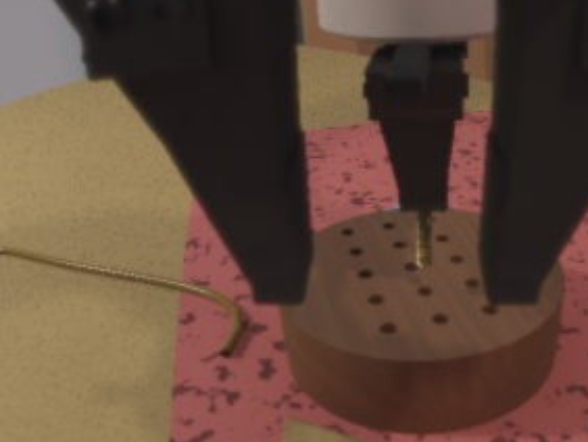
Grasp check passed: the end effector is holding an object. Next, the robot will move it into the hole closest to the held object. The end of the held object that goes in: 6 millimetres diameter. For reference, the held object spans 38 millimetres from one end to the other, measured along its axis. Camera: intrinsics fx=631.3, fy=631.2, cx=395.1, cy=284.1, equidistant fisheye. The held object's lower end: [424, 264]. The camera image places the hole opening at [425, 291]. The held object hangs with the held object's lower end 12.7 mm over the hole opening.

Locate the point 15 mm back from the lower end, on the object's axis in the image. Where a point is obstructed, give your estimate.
[424, 229]
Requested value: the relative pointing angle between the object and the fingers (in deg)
2.5
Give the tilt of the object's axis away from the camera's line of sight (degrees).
59.2
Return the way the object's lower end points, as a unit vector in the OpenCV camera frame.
[0.04, 0.84, 0.54]
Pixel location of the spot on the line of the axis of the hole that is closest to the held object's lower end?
[424, 263]
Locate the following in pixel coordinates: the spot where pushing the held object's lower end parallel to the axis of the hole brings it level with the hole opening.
[425, 291]
